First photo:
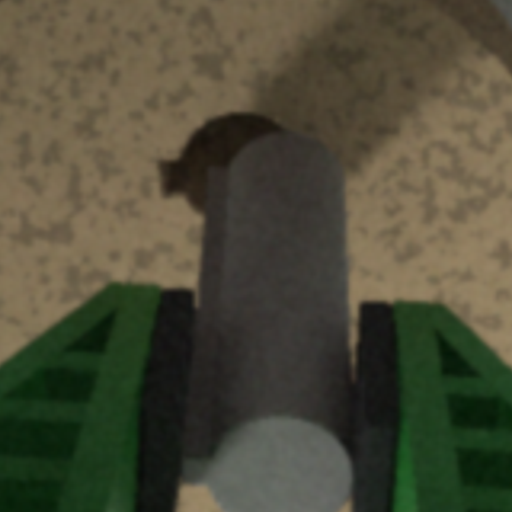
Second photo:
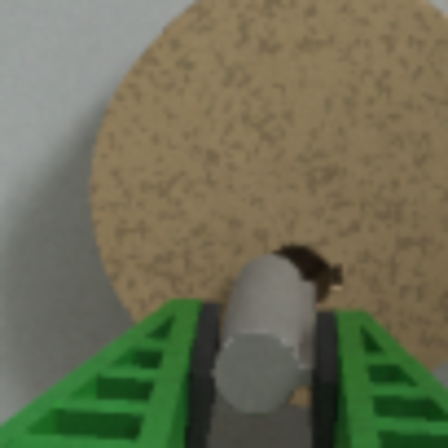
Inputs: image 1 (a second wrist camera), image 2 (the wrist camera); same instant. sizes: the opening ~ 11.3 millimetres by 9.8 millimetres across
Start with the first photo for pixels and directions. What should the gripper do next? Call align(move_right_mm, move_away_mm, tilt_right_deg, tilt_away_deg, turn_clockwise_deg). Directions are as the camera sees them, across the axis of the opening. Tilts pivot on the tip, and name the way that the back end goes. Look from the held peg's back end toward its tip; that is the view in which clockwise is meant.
align(-3.6, 0.3, -1, -6, -9)
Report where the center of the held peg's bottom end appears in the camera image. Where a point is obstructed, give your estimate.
(286, 183)
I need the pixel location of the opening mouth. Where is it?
(241, 170)
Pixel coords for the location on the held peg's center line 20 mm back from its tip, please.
(283, 318)
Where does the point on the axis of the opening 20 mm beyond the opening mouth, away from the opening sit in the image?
(231, 275)
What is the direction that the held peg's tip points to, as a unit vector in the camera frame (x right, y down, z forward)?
[0.02, -0.48, 0.88]
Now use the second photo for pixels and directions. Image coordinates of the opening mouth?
(295, 280)
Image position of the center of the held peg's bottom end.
(269, 287)
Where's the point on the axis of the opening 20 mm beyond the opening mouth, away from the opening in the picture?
(294, 333)
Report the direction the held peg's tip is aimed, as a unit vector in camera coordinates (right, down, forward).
[0.05, -0.21, 0.98]
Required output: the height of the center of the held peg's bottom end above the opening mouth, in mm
3 mm
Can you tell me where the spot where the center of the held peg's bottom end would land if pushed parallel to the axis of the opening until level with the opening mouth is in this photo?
(269, 280)
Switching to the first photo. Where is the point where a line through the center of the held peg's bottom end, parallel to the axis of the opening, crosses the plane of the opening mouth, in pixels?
(286, 169)
